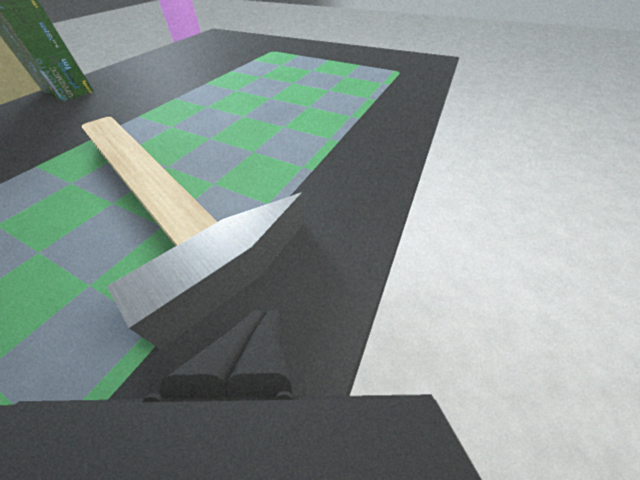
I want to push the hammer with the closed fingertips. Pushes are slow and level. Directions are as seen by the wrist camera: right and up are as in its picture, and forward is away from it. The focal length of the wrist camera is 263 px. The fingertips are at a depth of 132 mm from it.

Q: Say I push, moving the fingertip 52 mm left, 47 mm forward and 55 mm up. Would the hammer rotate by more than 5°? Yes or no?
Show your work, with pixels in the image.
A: The push goes from [267, 322] to [203, 219].
In the image, it goes mostly up.
The center of mass is at [205, 253].
The push's line passes right of the center of mass.
Pushing up, right of the center of mass, turns it counterclockwise.
Answer: Yes
